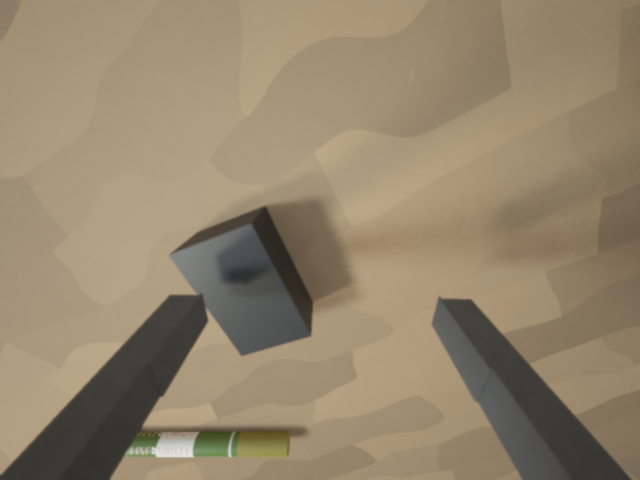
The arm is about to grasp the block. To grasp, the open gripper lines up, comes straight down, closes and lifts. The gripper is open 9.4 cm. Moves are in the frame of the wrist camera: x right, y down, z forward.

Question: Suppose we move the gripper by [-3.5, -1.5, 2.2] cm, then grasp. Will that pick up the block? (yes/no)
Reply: yes

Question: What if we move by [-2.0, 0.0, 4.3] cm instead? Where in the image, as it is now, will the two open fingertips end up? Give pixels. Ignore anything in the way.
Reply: [207, 287] and [366, 289]

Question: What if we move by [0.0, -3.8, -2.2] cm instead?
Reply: [173, 208] and [467, 212]
